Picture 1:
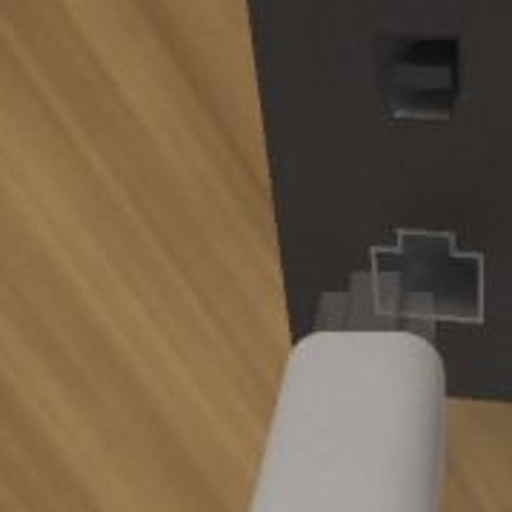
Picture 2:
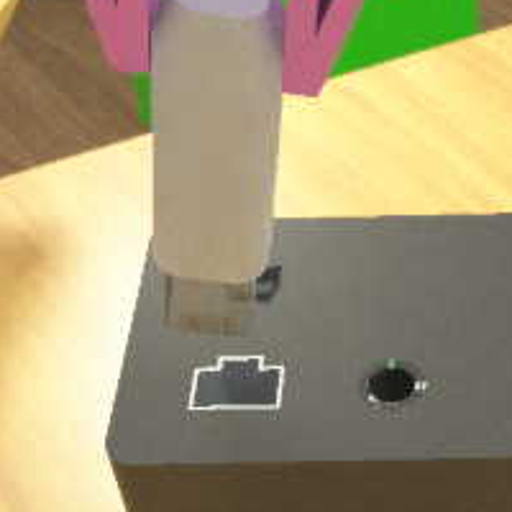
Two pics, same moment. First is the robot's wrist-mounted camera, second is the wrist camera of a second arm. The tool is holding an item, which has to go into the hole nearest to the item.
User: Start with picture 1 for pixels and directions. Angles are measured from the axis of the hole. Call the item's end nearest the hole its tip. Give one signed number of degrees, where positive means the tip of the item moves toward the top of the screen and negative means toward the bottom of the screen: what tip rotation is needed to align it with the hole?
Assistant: -4

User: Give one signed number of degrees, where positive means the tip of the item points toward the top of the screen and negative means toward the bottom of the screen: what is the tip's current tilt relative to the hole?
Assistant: 4

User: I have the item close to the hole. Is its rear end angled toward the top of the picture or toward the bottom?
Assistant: Bottom

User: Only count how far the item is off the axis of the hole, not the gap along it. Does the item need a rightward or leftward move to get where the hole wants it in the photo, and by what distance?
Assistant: Rightward, 2 mm

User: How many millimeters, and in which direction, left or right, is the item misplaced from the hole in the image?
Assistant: 2 mm, left

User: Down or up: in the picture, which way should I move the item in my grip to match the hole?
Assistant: down

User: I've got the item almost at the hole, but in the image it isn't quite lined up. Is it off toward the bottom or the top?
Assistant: top

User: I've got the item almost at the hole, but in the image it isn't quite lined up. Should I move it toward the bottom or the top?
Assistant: bottom

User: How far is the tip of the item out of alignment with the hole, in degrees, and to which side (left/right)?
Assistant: 11 degrees, left
